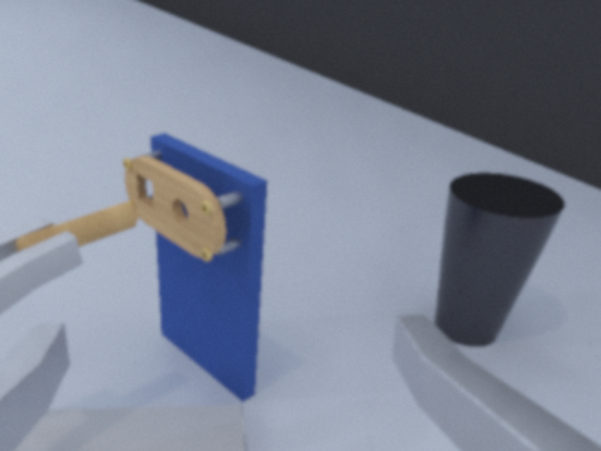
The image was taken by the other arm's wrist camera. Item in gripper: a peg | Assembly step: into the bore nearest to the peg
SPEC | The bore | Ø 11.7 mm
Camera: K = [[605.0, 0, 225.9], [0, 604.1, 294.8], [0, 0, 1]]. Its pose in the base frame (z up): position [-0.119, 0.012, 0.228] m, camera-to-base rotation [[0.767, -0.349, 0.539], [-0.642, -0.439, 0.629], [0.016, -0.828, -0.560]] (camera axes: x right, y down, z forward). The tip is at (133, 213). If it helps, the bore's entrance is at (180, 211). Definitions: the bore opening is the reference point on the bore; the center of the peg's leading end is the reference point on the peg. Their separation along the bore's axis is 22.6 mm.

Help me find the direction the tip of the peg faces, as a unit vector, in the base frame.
[1.00, -0.04, 0.04]

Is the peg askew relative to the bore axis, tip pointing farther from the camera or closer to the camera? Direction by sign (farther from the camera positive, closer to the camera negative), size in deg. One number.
-3.2

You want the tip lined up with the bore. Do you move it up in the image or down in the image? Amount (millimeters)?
down, 5.6 mm

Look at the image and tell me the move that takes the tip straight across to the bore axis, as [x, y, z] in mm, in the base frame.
[0.0, -2.4, -5.0]

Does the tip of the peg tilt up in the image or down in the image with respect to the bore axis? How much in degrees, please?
up, 1.0°

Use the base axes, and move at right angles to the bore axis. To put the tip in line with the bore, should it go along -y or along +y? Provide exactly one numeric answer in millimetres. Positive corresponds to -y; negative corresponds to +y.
2.4

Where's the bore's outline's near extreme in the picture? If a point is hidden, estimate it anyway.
(186, 209)

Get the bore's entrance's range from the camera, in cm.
27.3 cm

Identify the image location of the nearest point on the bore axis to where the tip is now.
(137, 226)

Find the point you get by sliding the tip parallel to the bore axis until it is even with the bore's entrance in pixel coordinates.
(176, 199)
